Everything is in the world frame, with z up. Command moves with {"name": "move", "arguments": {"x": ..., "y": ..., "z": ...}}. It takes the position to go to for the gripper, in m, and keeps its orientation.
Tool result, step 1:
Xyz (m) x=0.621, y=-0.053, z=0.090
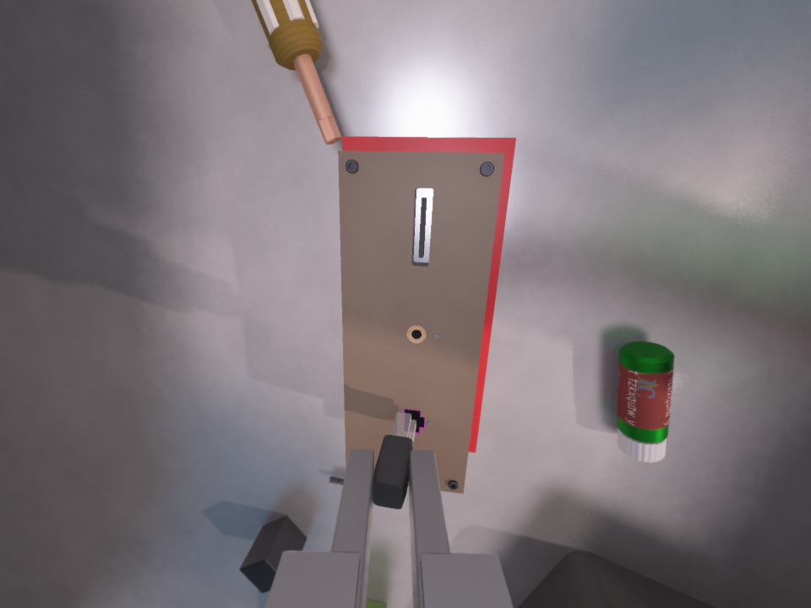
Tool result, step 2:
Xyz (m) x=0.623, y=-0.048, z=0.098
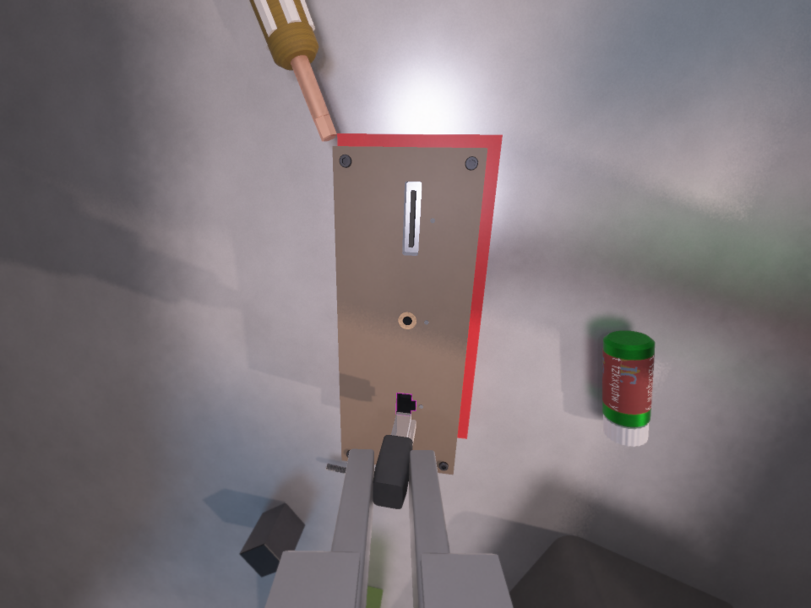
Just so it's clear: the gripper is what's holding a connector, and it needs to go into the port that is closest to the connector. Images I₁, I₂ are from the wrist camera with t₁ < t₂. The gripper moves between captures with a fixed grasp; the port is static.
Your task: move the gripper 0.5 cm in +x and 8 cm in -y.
{"name": "move", "arguments": {"x": 0.628, "y": -0.128, "z": 0.098}}

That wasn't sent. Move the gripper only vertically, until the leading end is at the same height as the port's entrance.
{"name": "move", "arguments": {"x": 0.623, "y": -0.048, "z": 0.084}}
